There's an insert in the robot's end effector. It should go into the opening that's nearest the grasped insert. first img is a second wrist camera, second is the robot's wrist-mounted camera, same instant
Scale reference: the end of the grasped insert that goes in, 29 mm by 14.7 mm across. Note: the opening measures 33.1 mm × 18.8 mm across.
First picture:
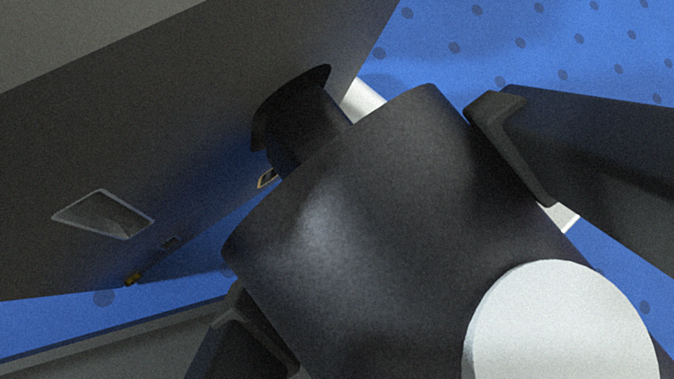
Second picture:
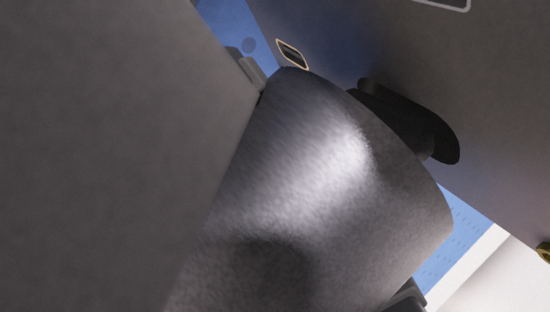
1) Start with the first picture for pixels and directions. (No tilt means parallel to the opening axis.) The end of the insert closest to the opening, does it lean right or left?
It leans left.
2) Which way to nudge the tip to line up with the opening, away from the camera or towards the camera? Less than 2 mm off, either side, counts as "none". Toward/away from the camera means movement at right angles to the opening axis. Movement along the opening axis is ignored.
Towards
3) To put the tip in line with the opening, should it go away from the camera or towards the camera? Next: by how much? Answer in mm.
3.3 mm towards
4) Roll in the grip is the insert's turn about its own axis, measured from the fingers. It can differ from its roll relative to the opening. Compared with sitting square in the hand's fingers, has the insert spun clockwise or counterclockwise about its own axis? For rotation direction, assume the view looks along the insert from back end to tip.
Clockwise
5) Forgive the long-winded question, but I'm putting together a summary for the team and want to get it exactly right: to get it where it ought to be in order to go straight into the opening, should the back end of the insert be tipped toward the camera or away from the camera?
Away
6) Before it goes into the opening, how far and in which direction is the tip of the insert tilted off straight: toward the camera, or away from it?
4.6° away from the camera
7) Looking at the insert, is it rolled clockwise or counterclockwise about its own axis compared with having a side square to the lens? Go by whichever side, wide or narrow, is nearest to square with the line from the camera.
Clockwise
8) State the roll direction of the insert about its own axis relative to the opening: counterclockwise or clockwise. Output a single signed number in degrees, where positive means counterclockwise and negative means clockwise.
1.9
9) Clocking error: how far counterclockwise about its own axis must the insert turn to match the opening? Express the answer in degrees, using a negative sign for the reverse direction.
-1.9
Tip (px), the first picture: [291, 125]
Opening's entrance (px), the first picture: [287, 113]
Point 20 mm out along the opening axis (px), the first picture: [344, 188]
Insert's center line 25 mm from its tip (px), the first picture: [362, 214]
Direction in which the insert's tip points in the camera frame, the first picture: [-0.62, -0.78, 0.11]
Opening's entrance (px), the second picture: [402, 119]
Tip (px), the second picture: [387, 118]
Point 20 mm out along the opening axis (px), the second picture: [343, 168]
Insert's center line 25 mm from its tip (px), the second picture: [319, 182]
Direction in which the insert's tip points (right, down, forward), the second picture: [0.73, -0.67, 0.12]
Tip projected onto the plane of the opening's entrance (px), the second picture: [392, 113]
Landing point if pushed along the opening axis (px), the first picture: [286, 119]
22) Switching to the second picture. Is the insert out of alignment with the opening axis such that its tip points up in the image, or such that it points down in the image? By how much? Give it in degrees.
3.9 degrees up
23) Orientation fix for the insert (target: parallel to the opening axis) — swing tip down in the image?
Yes
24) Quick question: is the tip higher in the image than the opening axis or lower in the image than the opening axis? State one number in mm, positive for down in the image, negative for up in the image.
-2.7
